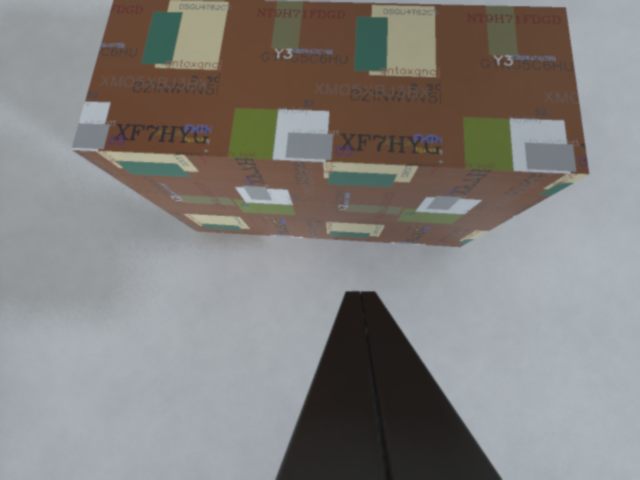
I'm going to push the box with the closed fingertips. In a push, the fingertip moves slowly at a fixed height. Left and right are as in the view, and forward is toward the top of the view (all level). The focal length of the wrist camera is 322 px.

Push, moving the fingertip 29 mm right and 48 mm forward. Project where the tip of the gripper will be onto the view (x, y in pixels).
(432, 171)

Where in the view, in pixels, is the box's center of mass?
(328, 151)

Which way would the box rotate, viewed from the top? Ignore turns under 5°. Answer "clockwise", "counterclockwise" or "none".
counterclockwise

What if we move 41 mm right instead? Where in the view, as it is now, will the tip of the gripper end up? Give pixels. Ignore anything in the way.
(478, 296)

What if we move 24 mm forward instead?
(357, 232)
